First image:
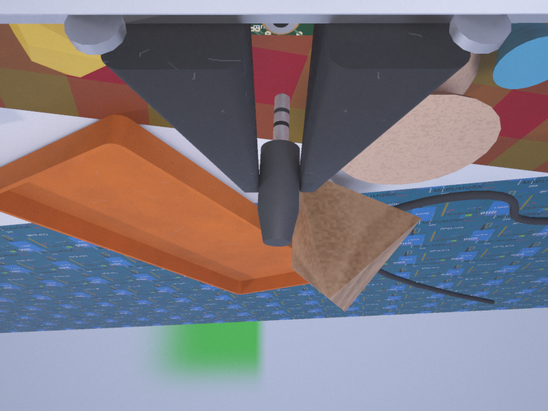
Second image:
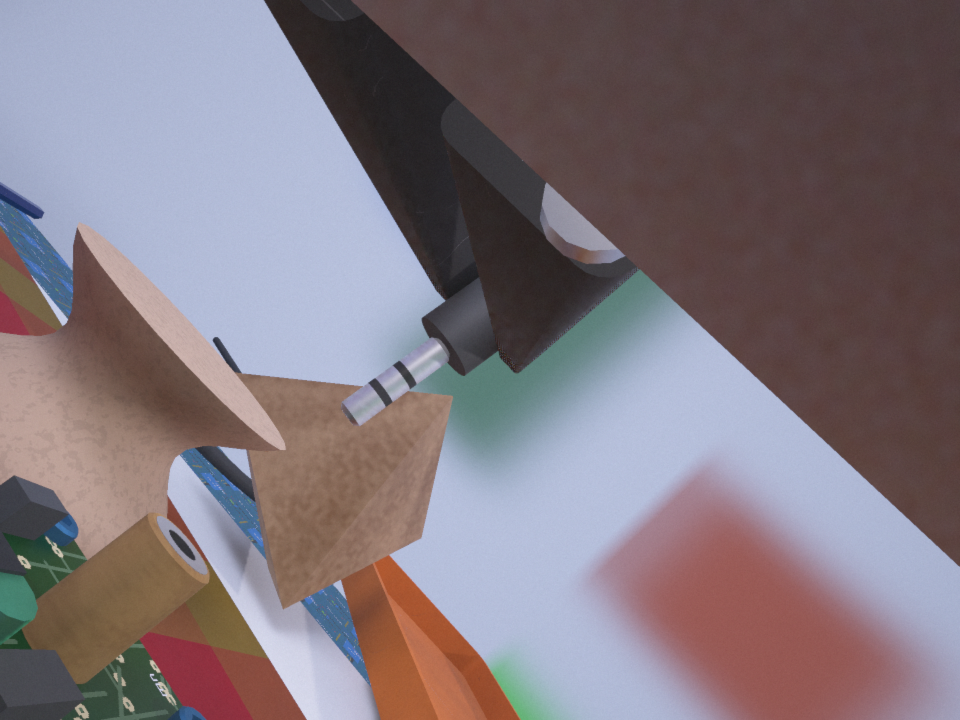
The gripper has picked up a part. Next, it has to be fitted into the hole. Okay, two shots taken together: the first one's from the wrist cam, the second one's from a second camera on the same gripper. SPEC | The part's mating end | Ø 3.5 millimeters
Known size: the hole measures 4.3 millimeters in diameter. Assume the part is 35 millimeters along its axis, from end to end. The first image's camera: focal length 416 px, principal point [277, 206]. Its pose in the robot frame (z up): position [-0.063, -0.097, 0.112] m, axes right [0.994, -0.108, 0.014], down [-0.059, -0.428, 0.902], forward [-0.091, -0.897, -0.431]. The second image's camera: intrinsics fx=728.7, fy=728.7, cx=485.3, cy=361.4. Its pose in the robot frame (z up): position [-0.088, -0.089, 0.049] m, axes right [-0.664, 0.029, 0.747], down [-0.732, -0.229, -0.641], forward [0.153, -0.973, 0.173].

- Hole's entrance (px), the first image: [280, 21]
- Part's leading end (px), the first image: [282, 96]
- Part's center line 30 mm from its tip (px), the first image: [277, 218]
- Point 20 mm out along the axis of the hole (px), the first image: [282, 87]
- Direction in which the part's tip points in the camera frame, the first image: [0.04, -0.93, 0.36]
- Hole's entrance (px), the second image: [182, 545]
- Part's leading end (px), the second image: [346, 416]
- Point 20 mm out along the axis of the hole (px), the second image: [331, 426]
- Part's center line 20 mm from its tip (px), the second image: [482, 318]
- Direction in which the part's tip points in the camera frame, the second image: [-0.78, 0.58, -0.23]
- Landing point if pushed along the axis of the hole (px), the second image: [184, 545]
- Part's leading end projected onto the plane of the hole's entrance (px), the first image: [281, 23]
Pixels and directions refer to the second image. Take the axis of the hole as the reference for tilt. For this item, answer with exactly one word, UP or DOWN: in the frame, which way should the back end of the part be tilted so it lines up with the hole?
UP
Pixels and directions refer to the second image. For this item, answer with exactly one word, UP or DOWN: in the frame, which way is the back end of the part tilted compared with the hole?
DOWN
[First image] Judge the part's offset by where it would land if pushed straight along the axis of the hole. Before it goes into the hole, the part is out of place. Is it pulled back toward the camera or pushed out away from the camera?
Pushed out
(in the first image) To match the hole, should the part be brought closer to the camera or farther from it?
Closer
